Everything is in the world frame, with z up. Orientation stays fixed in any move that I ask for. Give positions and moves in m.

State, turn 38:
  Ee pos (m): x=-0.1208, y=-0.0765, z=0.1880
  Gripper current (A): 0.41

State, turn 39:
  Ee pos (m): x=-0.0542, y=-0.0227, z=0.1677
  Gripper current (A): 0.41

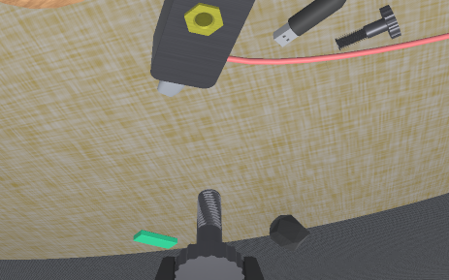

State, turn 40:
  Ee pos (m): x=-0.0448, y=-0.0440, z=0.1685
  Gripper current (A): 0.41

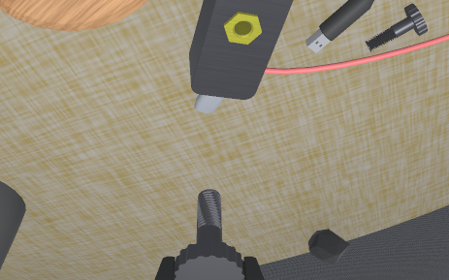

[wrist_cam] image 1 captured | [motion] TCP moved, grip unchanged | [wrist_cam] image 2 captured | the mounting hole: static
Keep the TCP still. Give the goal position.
x=-0.0448, y=-0.0440, z=0.1685
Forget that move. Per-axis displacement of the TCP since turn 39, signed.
x=0.0094, y=-0.0213, z=0.0008
